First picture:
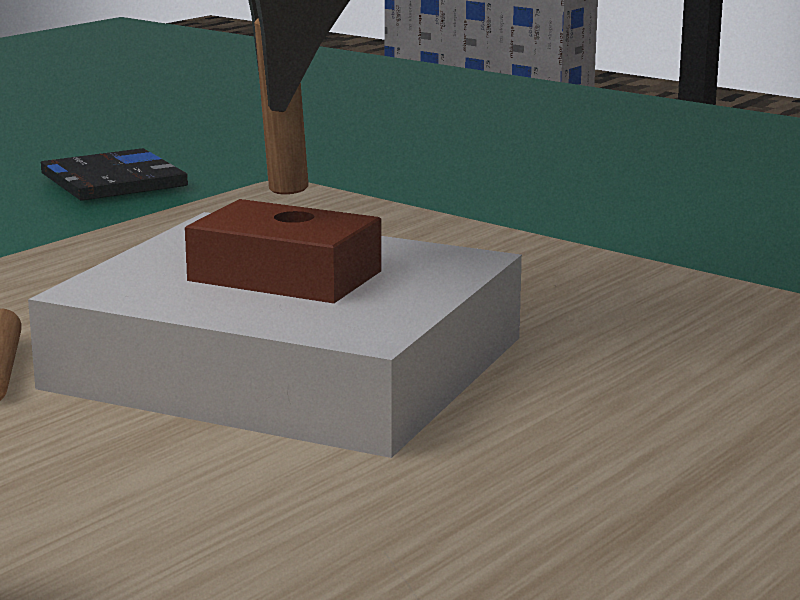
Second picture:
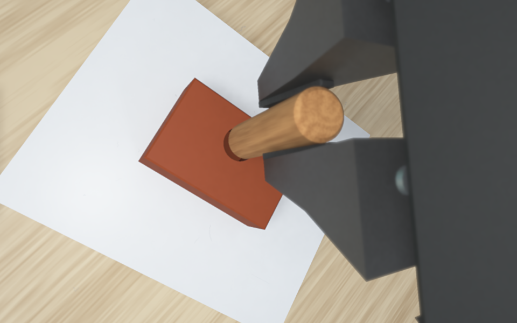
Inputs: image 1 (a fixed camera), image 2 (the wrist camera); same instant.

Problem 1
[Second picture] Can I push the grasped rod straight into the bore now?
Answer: No. Tilt the grasped rod's back end 3° away from the viewer, pivoting on its leading end. Shift the grasped rod 0.5 mm toward the bottom of the picture and 1.5 mm away from the viewer. Then guide it straight in.
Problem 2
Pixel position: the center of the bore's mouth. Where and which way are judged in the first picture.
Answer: (294, 216)
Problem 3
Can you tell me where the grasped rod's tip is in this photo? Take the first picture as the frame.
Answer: (289, 189)
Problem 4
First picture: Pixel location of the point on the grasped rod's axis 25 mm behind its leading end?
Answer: (283, 119)
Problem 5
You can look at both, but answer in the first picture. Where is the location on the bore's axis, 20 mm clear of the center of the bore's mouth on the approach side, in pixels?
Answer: (292, 161)
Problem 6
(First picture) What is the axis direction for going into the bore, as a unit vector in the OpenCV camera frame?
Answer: [0.00, 0.94, 0.33]
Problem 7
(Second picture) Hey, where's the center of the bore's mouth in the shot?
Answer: (239, 144)
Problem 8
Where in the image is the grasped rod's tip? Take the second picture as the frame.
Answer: (245, 141)
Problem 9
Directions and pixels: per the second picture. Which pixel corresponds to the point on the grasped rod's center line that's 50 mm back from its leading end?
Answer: (302, 120)
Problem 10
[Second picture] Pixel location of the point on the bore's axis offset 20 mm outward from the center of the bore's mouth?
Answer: (259, 137)
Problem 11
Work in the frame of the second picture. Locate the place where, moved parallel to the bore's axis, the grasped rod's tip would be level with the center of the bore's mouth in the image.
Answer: (236, 144)
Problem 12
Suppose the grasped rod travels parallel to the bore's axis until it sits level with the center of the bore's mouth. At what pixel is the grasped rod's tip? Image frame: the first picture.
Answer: (289, 217)
